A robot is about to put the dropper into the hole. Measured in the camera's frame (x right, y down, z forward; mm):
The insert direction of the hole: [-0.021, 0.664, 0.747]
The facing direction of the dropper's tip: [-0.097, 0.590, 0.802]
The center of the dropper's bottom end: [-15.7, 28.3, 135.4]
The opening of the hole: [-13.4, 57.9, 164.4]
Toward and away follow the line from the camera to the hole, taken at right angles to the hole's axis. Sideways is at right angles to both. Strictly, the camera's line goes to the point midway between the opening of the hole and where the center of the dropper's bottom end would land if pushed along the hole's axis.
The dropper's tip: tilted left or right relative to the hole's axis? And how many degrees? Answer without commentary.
Left, 3°
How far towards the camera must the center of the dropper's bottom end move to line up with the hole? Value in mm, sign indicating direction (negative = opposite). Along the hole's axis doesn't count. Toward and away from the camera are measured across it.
3.4
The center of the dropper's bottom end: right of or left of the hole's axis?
Left
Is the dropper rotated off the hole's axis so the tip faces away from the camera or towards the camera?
Away
